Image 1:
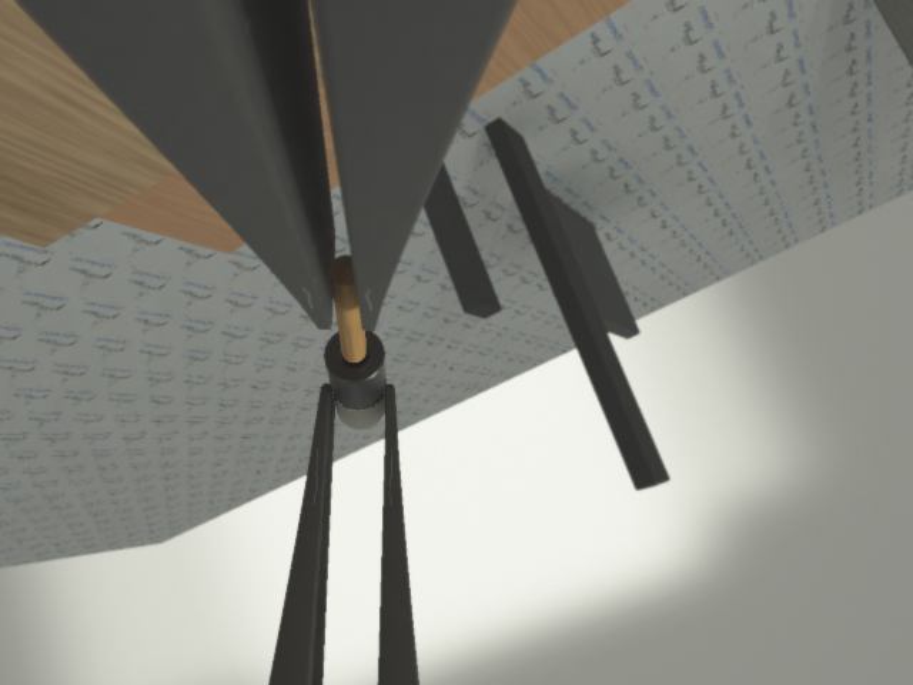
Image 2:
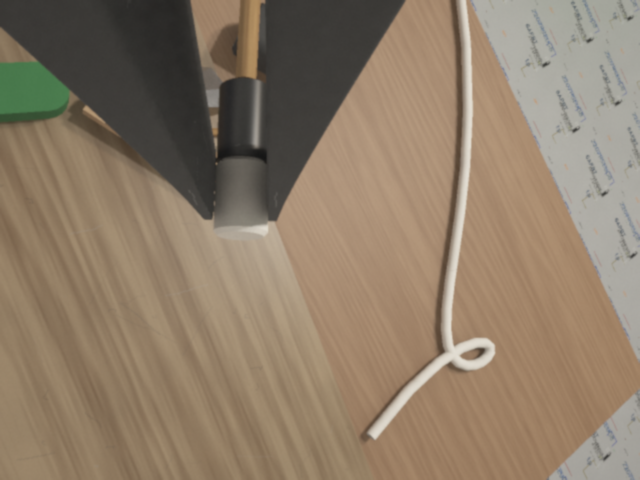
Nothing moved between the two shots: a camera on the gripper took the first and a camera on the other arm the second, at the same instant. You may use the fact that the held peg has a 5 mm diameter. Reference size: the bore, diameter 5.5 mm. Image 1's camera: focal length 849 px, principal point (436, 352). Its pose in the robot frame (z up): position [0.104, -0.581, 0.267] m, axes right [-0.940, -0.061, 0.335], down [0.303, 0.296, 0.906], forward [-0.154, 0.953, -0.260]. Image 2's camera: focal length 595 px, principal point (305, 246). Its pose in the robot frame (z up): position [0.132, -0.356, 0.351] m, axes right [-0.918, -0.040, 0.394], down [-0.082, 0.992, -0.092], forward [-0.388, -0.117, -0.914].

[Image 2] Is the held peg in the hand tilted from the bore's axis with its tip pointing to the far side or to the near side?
far side
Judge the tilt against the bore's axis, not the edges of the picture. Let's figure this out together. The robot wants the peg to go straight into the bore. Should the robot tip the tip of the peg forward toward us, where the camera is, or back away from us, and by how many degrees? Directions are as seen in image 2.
Forward toward us, 6 degrees.
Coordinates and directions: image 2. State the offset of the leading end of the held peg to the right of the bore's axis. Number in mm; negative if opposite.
0
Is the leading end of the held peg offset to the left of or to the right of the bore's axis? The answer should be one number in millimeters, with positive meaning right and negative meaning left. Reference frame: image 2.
0
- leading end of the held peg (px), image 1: (354, 351)
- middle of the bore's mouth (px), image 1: (354, 353)
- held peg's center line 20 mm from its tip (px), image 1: (351, 322)
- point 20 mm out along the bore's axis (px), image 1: (349, 316)
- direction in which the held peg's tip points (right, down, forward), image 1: [-0.07, 0.26, 0.96]
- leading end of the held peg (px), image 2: (245, 80)
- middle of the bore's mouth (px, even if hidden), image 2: (245, 88)
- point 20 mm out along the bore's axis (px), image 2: (247, 13)
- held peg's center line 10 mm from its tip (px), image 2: (248, 40)
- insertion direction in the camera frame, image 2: [-0.01, 0.98, -0.18]
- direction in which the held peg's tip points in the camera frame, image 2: [-0.05, 1.00, -0.08]
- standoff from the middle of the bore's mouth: 2 mm
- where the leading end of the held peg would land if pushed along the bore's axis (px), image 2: (245, 88)
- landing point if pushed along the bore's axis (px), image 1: (354, 354)
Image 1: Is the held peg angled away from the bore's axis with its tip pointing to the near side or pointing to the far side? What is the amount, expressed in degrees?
6° to the far side
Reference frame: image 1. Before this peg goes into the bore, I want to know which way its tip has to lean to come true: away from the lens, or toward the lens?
Toward the lens
